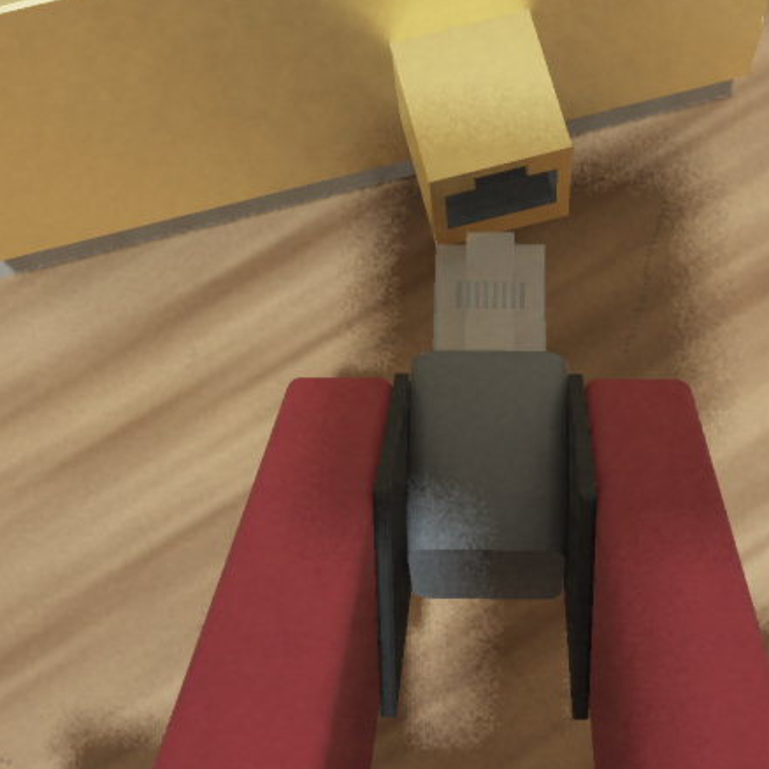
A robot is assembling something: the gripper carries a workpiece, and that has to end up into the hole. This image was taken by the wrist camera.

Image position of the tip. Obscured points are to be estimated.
[490, 260]
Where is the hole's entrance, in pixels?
[501, 199]
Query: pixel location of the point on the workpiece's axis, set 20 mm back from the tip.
[488, 424]
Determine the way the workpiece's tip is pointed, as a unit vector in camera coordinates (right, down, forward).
[0.02, -0.91, 0.41]
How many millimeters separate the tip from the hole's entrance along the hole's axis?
5.1 mm
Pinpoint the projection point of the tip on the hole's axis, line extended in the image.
[514, 241]
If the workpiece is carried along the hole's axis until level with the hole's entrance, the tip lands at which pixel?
[478, 219]
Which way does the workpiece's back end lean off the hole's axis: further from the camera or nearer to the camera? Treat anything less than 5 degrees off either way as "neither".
Nearer
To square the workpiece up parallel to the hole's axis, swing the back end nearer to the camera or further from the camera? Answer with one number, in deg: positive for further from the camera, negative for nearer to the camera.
9.5
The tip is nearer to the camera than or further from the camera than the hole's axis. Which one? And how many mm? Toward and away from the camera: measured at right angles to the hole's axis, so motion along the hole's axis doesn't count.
2.9 mm further
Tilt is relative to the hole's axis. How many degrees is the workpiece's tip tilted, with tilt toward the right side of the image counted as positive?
14.0°
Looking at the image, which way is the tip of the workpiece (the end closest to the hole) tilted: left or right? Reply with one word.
right
